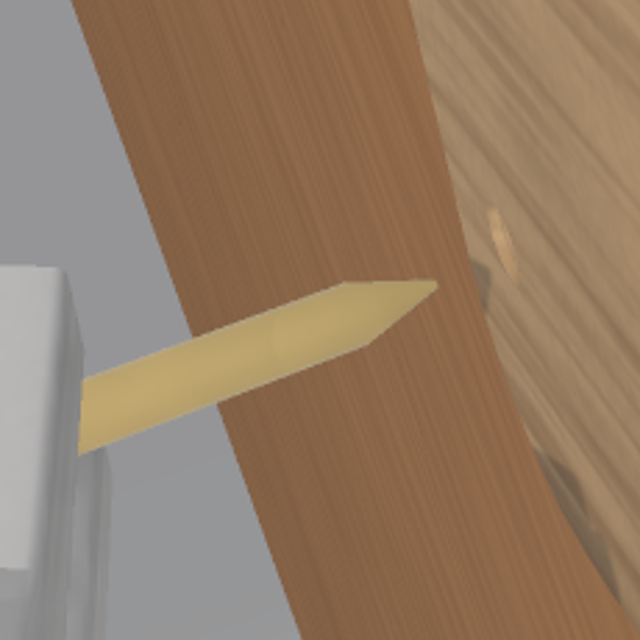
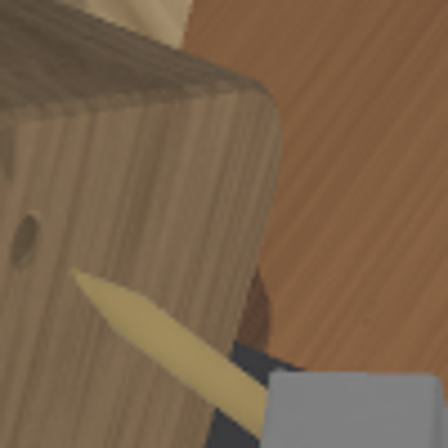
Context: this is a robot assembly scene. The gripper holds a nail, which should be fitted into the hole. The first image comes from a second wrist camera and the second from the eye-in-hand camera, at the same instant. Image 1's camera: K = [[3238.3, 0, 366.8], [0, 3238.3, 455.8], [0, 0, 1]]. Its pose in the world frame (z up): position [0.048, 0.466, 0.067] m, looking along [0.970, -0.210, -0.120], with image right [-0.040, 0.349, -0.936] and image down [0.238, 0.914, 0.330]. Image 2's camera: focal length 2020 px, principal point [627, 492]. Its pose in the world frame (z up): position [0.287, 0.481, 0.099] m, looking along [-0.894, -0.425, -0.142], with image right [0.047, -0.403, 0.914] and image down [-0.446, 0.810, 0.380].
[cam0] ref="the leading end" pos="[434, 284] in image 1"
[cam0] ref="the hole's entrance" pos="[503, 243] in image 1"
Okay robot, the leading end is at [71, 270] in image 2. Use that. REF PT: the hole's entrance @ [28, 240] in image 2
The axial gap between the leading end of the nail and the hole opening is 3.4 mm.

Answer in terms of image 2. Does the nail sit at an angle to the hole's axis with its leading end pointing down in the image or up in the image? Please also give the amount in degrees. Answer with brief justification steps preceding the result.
Leading end at [71, 270]
10 mm back along its center line: [203, 369]
If it were straight, that would be at [214, 330]
The difference has a component of 41.2 px down in the image
At about 16.27 px/mm, that's 41.2 / 16.27 = 2.5 mm
Its rear end leans asin(2.5 / 10) = 14° that way, so its leading end points up in the image
So: Up, 14°
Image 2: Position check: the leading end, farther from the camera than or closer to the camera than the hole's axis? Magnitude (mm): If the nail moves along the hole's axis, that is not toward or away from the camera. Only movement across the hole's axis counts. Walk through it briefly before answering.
Image 2: leading end at [71, 270], hole at [28, 240]
Image 1: leading end at [434, 284], hole at [503, 243]
Let g be the gap along the axis, d the offset away from image 2's camera, and s the offset downward in image 2
s ≈ 0.7 mm
In image 2 it looks 3.0 mm out along the axis: 0.9 g + 0.44 d = 3.0
In image 1 it looks 0.7 mm across the axis (down is positive): -0.65 d + 0.76 s = 0.7
Solving: g = 3.5 mm, d = -0.3 mm
So: Closer, 0.3 mm
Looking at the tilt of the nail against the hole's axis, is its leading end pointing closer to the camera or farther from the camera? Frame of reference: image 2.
Closer
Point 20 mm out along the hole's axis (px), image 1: [61, 396]
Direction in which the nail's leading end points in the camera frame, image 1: [0.82, -0.33, 0.47]
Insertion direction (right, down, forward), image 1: [0.94, -0.33, 0.12]
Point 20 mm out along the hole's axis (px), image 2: [316, 360]
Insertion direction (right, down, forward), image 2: [-0.91, -0.38, 0.14]
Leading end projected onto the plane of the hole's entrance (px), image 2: [22, 249]
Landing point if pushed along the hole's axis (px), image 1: [509, 258]
